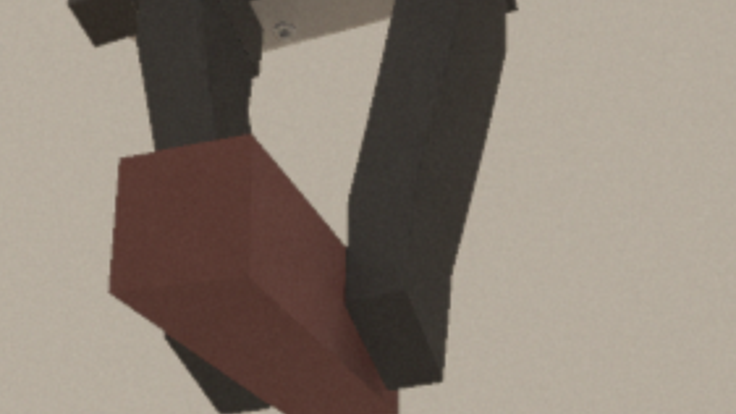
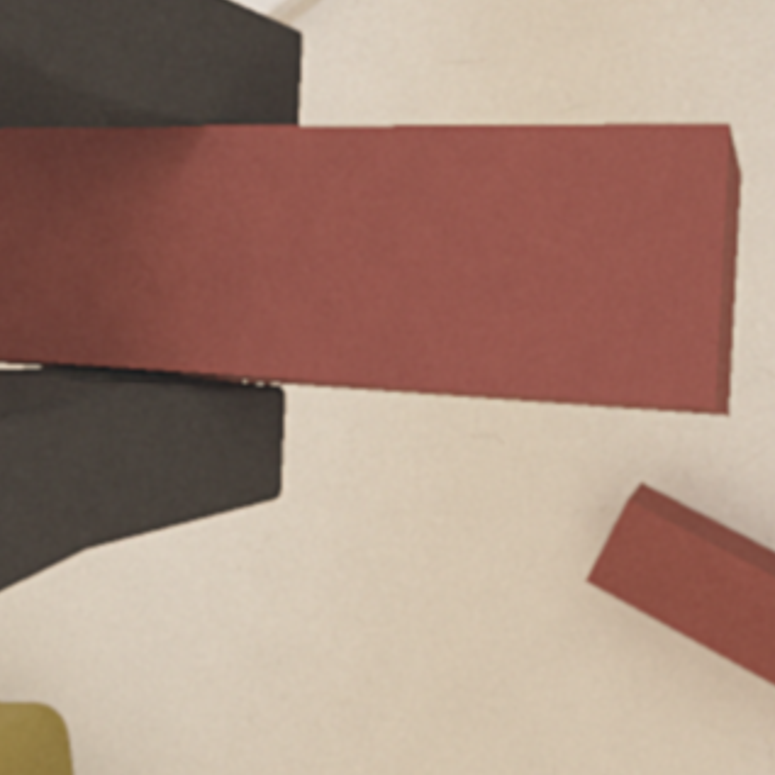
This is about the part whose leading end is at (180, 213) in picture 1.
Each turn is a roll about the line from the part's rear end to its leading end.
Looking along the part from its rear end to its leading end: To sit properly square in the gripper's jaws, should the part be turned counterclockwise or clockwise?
clockwise
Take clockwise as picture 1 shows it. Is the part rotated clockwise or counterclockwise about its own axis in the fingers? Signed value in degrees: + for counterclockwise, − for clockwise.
-4.4
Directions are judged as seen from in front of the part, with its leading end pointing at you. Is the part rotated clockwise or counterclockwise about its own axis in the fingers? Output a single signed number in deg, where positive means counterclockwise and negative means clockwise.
-4.4
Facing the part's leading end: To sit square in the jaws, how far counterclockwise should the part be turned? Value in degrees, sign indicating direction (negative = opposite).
4.4
